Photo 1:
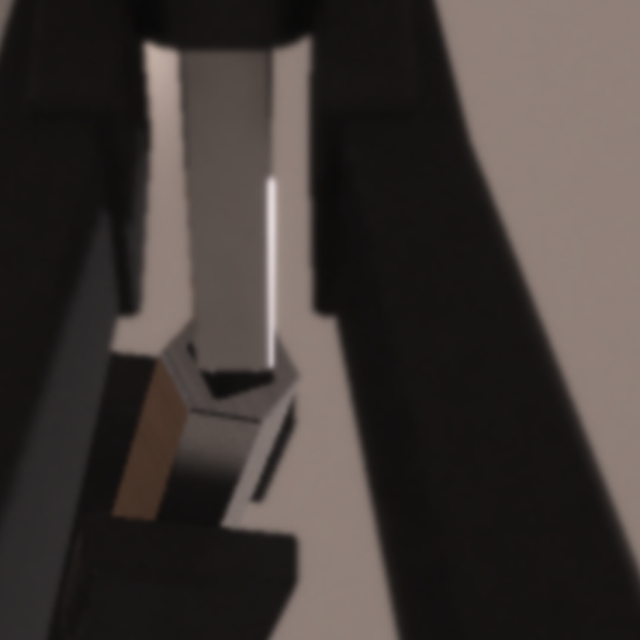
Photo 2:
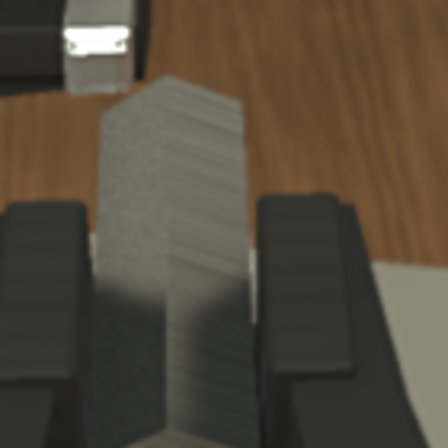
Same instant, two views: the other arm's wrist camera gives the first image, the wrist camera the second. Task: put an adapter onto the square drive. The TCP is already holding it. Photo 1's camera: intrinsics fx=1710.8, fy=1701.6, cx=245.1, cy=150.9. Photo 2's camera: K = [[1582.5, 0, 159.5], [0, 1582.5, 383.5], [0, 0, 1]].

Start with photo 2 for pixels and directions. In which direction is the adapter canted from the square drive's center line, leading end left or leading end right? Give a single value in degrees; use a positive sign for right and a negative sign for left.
0

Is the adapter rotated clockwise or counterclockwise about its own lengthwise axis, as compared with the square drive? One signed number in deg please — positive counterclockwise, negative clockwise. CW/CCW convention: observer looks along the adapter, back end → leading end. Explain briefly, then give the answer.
Across its leading end, its midline runs from (106, 113) to (242, 161)
Matched to the square drive, that would run from (100, 140) to (250, 135)
So it's rolled about 26° clockwise
So: -26

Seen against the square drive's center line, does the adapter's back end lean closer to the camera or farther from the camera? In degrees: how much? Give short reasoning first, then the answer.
If it were straight, the adapter would be seen about 27° from end-on
It's seen about 38° from end-on
Its back end leans 38 - 27 = 11° farther from the camera, so its leading end points closer to the camera
So: Farther, 11°

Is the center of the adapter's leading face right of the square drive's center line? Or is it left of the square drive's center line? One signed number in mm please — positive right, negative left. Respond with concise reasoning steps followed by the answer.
Leading end at (175, 137), square drive at (97, 68)
Gap along the axis ≈ 13.8 mm
Pushed straight on, it lands at (174, 70)
Its miss has a component of 76.8 px right
Scale that way ≈ 10.76 px/mm
Offset = 76.8 / 10.76 = 7.1 mm
So: 7.1
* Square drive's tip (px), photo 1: (234, 347)
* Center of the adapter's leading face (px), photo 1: (231, 363)
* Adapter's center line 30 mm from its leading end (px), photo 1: (178, 512)
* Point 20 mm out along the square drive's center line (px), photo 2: (89, 169)
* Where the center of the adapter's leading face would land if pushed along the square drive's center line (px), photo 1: (228, 279)
